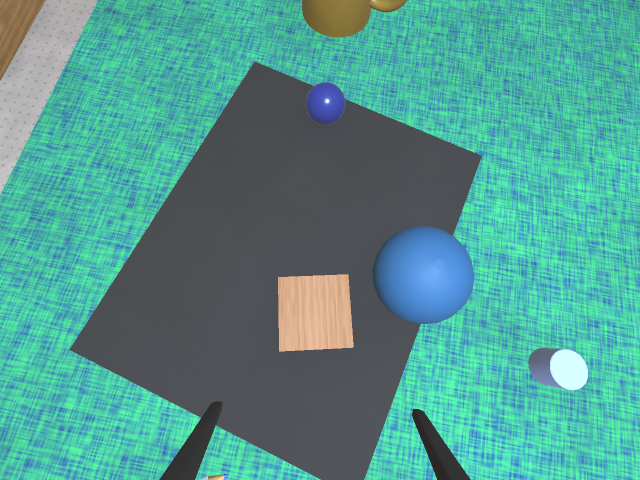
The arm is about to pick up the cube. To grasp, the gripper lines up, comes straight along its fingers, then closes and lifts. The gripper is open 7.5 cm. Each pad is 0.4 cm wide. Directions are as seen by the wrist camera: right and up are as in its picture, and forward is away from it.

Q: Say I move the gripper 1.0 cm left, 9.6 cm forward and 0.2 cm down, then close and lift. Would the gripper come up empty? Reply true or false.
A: false

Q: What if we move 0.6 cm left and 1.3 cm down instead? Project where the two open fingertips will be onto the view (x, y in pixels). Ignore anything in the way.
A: [207, 439] and [397, 446]

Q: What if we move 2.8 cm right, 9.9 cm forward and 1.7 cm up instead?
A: [304, 309] and [414, 314]

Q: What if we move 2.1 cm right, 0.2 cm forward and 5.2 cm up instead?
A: [277, 271] and [463, 280]

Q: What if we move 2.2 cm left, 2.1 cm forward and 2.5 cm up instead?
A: [187, 327] and [352, 334]
